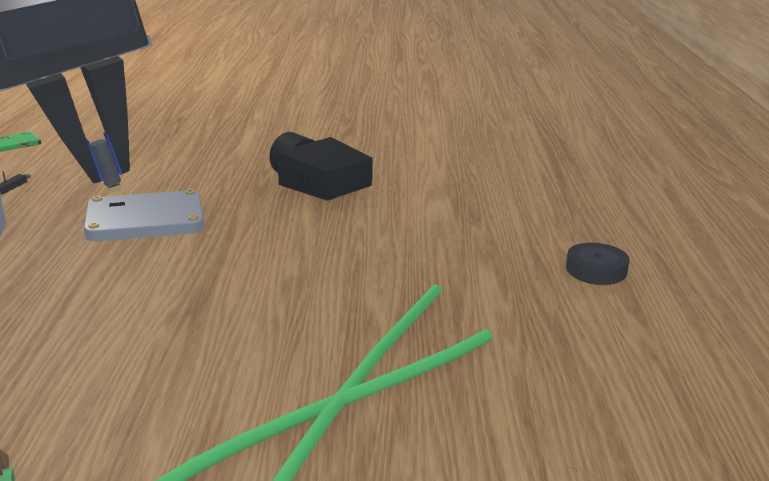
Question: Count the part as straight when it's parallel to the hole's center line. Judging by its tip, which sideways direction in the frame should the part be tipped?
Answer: Left

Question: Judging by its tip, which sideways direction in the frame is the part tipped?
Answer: Right

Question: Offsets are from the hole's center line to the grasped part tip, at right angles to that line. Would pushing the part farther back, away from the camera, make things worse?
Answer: Yes

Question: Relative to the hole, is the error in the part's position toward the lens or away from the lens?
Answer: Away from the lens

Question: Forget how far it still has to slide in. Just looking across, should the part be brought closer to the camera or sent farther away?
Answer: closer
